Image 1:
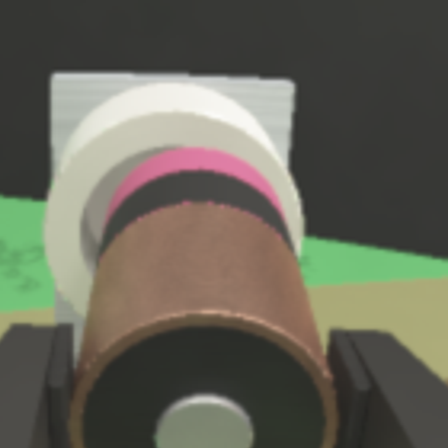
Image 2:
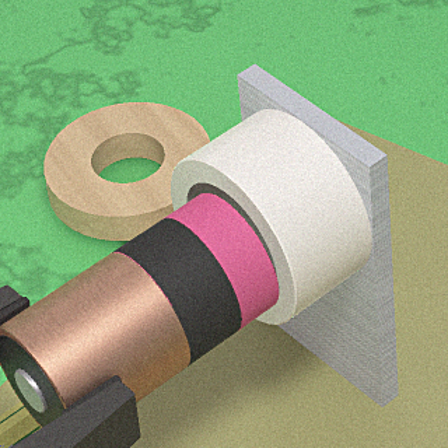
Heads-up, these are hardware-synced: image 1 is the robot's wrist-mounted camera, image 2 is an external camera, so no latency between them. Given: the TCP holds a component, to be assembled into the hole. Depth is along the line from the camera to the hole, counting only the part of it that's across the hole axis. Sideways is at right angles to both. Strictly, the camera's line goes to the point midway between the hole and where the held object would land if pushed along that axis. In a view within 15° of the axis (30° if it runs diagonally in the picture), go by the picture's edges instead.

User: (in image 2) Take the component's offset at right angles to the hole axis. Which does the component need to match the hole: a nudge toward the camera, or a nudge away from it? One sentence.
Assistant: It needs a nudge away from the camera.

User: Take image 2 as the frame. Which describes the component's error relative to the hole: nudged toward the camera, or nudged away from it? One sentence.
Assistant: It's nudged toward the camera.

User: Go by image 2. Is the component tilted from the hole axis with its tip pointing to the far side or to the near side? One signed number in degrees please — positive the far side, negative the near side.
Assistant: -4

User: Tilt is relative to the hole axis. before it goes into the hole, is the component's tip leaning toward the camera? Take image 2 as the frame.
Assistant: yes

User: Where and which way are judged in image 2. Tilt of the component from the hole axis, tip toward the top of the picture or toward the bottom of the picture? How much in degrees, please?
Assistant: 0 degrees
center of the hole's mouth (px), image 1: (173, 236)
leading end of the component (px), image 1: (195, 232)
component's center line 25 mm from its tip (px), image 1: (197, 295)
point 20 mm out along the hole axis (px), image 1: (177, 279)
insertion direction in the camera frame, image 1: [-0.06, -0.50, 0.86]
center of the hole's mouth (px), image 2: (231, 242)
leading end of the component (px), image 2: (237, 249)
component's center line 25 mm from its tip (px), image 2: (156, 304)
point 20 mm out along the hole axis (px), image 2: (168, 285)
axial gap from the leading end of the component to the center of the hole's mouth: 1.1 mm
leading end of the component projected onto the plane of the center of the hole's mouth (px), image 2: (241, 247)
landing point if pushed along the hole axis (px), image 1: (194, 230)
